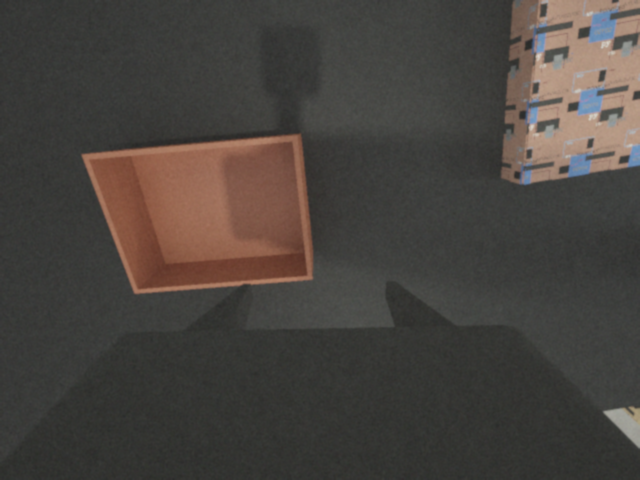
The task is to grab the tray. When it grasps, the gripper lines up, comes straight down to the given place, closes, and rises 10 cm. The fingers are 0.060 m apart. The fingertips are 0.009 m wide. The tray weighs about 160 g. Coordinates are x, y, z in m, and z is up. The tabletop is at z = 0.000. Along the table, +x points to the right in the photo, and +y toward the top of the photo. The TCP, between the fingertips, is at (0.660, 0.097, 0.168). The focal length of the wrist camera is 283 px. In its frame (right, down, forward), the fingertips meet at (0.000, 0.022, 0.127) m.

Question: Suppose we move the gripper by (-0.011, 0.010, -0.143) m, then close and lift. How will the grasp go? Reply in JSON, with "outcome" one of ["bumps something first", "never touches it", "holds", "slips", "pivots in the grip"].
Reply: {"outcome": "holds"}
